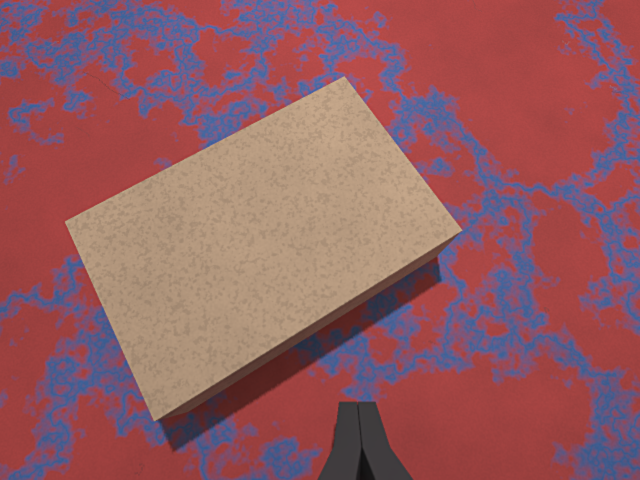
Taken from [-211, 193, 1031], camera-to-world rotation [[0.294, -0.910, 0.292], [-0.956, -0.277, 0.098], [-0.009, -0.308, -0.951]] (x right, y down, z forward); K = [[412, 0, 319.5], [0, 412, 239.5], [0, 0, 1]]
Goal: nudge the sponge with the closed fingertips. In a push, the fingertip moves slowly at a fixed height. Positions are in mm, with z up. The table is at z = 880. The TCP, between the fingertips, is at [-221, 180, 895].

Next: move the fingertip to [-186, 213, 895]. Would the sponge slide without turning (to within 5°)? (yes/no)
yes

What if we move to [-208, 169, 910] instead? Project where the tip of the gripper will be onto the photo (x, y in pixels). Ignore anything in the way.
[410, 389]
